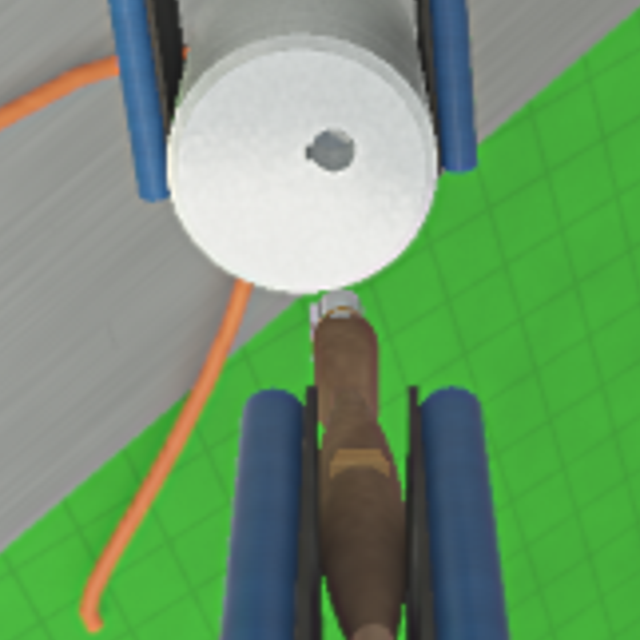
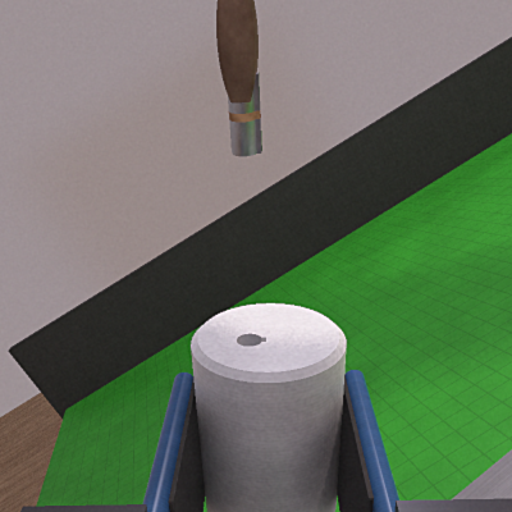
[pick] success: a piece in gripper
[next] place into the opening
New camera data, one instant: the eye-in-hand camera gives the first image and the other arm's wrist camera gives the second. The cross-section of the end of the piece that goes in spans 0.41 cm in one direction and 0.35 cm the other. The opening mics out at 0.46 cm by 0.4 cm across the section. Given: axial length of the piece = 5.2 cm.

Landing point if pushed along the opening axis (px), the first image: (336, 193)
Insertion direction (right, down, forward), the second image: [0.01, 0.84, 0.55]
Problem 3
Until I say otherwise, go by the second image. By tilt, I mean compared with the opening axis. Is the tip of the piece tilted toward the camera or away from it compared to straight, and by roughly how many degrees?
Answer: Away from the camera, 3°
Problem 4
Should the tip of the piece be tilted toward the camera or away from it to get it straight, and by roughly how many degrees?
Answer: Toward the camera, 3°
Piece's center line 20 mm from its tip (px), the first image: (349, 409)
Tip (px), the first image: (340, 309)
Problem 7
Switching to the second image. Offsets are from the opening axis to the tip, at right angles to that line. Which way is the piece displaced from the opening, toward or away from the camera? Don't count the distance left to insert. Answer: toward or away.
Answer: away
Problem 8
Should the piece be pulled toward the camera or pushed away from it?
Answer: pulled
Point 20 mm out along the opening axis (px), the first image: (335, 231)
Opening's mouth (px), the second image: (249, 339)
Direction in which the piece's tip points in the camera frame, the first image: [-0.05, -0.37, 0.93]
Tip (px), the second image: (244, 152)
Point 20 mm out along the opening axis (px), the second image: (244, 209)
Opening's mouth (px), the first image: (333, 150)
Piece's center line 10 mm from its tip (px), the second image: (239, 70)
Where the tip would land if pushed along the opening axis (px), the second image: (250, 327)
